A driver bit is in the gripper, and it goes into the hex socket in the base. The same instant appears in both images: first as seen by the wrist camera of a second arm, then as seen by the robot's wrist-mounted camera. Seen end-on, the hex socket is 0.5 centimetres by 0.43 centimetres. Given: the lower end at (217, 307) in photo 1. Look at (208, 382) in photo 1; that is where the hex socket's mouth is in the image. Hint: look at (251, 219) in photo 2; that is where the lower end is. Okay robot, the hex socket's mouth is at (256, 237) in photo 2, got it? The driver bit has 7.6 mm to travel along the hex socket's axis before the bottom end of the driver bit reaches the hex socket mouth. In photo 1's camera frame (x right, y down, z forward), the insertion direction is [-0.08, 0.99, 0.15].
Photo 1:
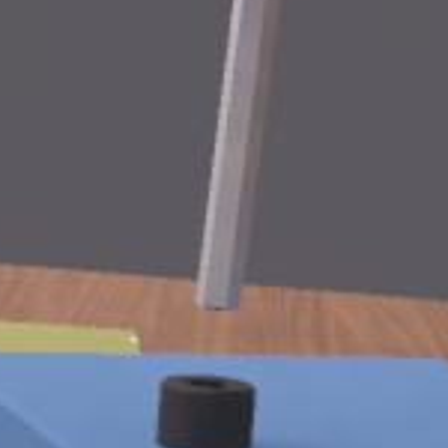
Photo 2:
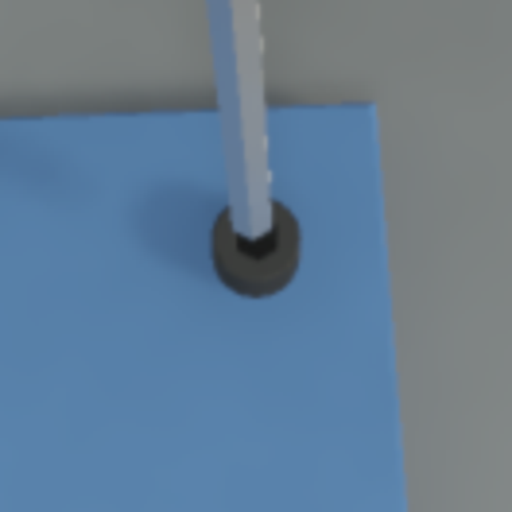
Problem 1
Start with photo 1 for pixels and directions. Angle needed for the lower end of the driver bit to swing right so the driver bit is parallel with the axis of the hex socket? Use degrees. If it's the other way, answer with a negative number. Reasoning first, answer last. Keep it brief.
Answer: Lower end at (217, 307)
20 mm back along its center line: (242, 109)
If it were straight, that would be at (234, 108)
The difference has a component of 9.0 px right
At about 10.11 px/mm, that's 9.0 / 10.11 = 0.9 mm
Its top leans asin(0.9 / 20) = 3° that way, so its lower end points left
Answer: 3
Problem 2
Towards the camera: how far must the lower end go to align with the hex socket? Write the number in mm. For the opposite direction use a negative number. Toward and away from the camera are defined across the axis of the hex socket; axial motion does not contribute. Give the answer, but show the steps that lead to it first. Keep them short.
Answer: Photo 1: lower end at (217, 307), hex socket at (208, 382)
Photo 2: lower end at (251, 219), hex socket at (256, 237)
Let g be the gap along the axis, d the offset away from photo 1's camera, and s the offset to the right in photo 1
s ≈ 0.2 mm
In photo 1 it looks 7.6 mm out along the axis: 0.98 g + 0.18 d = 7.6
In photo 2 it looks 1.8 mm out along the axis: 0.32 g - 0.9 d + 0.29 s = 1.8
Solving: g = 7.6 mm, d = 0.8 mm
Answer: 0.8
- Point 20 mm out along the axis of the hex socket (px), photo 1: (225, 185)
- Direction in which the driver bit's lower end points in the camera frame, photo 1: [-0.13, 0.98, 0.17]
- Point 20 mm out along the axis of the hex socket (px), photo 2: (257, 169)
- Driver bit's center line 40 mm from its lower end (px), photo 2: (236, 42)
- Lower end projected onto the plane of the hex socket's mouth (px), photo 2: (251, 243)
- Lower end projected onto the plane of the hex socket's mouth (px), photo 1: (211, 381)
